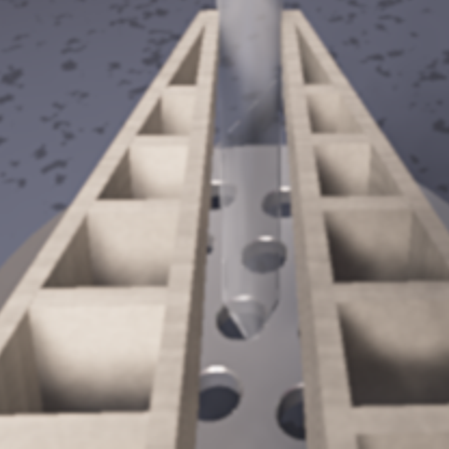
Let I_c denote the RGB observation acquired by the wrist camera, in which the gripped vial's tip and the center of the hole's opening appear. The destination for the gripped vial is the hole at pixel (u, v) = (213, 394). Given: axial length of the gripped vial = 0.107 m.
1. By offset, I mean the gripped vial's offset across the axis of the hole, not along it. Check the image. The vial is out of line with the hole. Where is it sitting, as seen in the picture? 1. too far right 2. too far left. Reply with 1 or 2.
1
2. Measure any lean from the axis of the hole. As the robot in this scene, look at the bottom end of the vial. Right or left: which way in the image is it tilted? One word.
left
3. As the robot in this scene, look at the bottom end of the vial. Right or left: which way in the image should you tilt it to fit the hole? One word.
right
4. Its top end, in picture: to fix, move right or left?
left
